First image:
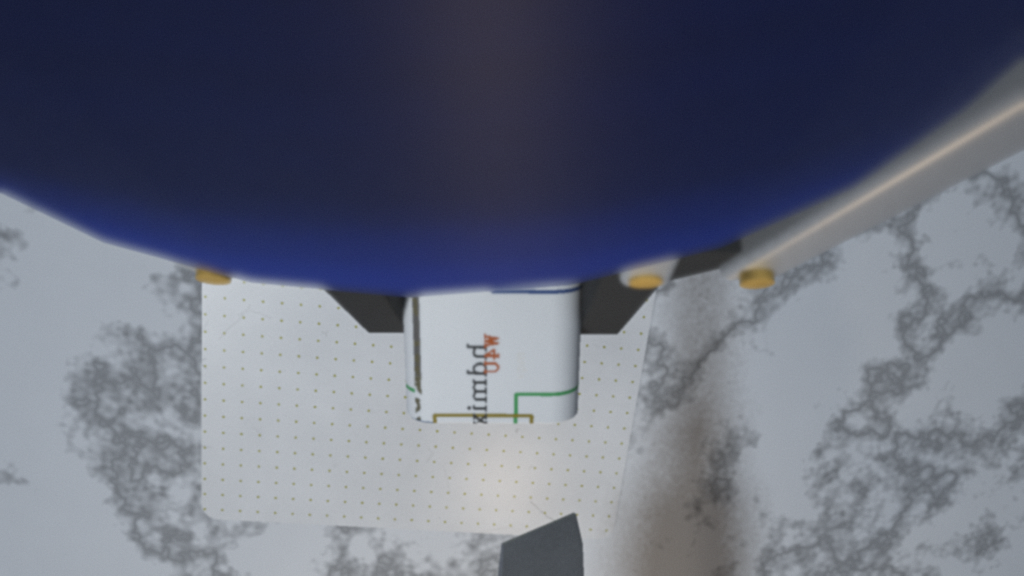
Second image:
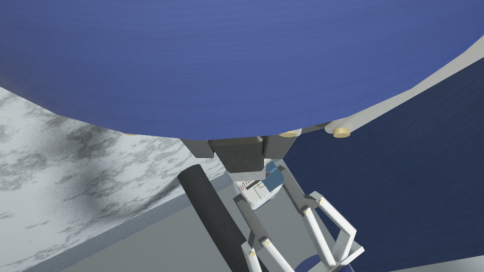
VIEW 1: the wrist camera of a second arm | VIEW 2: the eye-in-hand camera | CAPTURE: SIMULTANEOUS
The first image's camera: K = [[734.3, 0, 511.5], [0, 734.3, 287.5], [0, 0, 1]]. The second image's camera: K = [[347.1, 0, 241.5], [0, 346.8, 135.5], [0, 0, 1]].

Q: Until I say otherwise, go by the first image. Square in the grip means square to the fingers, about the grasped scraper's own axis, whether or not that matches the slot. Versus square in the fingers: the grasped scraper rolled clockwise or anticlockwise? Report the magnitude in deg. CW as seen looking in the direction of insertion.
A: Anticlockwise, 3.9°
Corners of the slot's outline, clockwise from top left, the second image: (245, 187), (268, 170), (270, 173), (247, 190)
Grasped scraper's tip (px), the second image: (249, 180)
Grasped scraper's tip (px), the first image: (539, 528)
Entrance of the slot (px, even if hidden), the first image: (501, 395)
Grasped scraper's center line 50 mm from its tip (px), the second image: (245, 167)
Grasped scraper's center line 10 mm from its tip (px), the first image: (541, 567)
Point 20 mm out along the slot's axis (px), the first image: (501, 482)
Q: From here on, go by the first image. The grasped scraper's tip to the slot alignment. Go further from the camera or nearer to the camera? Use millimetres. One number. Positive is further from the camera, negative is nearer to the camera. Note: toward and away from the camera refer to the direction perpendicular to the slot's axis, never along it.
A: 0.0
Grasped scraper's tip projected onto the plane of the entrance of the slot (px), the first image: (542, 395)
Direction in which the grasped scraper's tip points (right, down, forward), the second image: [0.06, 0.26, 0.96]
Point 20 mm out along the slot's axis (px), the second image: (258, 175)
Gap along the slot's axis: 30.9 mm
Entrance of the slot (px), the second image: (258, 180)
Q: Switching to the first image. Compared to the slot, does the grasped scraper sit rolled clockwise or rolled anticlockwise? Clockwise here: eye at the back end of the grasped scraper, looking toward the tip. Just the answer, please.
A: Clockwise
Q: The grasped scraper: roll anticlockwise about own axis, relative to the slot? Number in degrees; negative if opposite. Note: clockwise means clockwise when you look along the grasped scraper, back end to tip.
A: -32.1
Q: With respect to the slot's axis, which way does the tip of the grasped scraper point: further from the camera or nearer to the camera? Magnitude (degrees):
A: 0.0°
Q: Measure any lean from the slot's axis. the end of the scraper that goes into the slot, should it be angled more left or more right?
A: right
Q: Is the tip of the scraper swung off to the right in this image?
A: No.
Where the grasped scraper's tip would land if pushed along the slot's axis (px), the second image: (249, 187)
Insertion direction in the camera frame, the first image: [0.01, -0.96, -0.28]
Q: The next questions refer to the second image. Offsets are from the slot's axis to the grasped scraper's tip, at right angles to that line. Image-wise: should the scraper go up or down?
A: Up
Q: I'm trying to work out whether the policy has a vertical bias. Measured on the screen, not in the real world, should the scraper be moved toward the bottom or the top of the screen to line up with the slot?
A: Top
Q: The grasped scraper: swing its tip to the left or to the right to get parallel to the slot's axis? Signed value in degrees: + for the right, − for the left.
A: -2.9
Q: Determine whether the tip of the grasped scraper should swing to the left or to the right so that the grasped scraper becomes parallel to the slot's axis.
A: Left
